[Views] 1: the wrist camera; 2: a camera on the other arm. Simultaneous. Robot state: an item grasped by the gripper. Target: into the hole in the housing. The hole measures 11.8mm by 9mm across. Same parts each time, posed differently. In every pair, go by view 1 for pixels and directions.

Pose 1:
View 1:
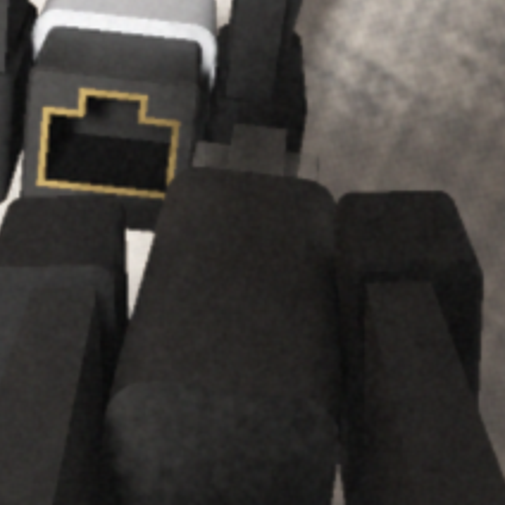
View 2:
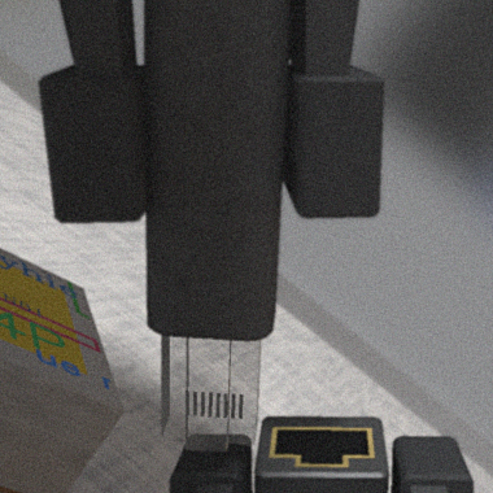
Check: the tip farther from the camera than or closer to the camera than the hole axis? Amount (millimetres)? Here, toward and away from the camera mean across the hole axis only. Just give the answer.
farther, 1 mm
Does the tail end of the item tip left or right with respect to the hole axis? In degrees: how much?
left, 3.6 deg
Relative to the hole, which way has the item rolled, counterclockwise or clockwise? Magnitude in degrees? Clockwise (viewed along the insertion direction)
counterclockwise, 0.7 deg
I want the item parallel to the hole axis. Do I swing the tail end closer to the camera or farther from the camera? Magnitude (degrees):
closer, 0.5 deg
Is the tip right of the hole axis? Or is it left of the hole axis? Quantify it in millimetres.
right, 14 mm
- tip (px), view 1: (254, 179)
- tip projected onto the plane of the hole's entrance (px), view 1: (254, 175)
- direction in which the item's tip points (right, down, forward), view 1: [0.05, -0.30, 0.95]

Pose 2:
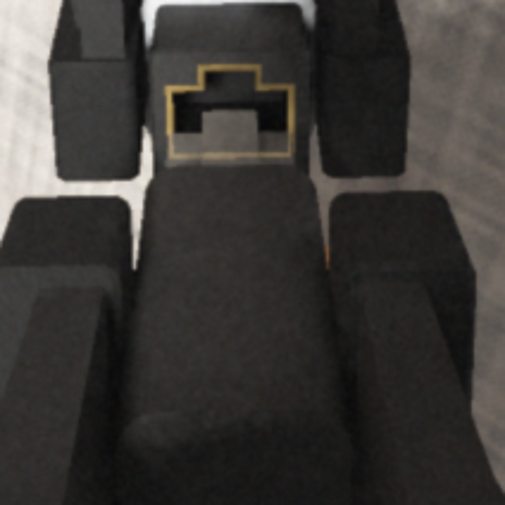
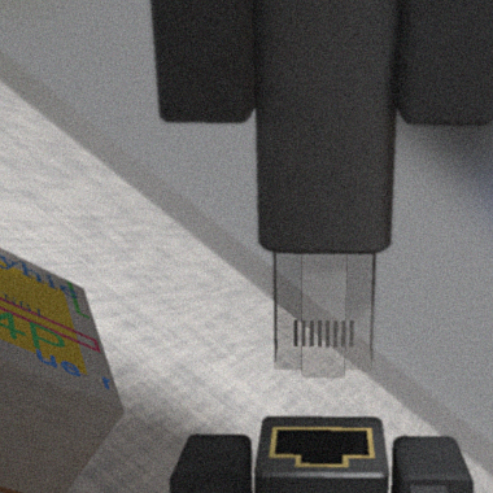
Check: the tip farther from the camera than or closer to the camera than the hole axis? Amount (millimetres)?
0 mm
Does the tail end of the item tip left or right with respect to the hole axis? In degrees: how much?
left, 0.1 deg
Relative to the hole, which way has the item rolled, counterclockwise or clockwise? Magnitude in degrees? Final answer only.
0.0 deg
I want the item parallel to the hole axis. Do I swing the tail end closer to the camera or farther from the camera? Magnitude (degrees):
closer, 0.1 deg
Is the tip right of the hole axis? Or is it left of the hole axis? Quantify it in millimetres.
0 mm
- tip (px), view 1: (230, 163)
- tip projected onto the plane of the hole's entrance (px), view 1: (229, 120)
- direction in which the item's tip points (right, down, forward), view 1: [-0.01, -0.36, 0.93]

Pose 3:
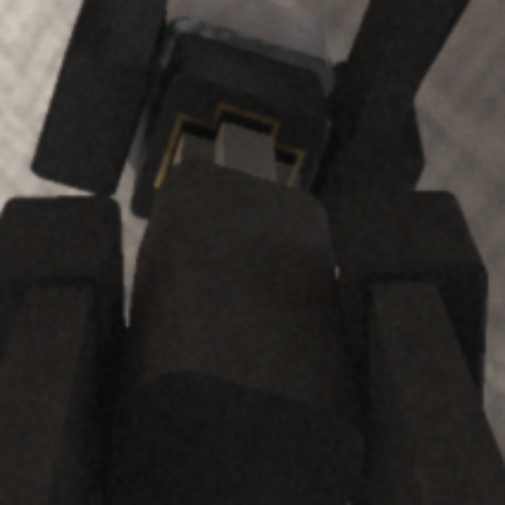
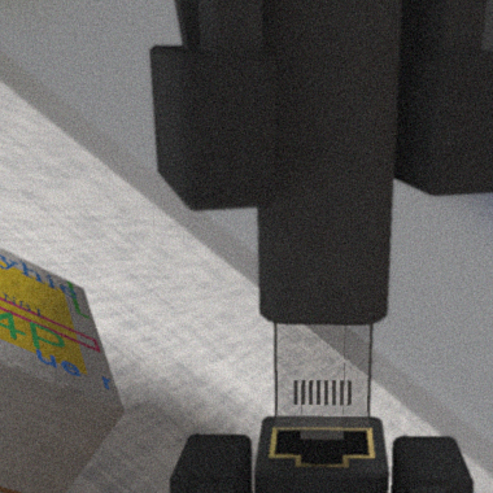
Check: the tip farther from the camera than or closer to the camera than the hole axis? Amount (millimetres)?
0 mm
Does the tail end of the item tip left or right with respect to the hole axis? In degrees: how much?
left, 0.1 deg
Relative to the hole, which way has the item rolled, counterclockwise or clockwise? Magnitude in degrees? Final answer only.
0.0 deg
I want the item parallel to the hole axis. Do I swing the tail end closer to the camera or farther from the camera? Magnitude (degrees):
farther, 0.1 deg
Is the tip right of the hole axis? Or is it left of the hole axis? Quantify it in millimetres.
0 mm
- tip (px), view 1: (230, 180)
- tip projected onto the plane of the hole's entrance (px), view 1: (229, 168)
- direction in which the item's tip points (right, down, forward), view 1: [-0.01, -0.30, 0.95]
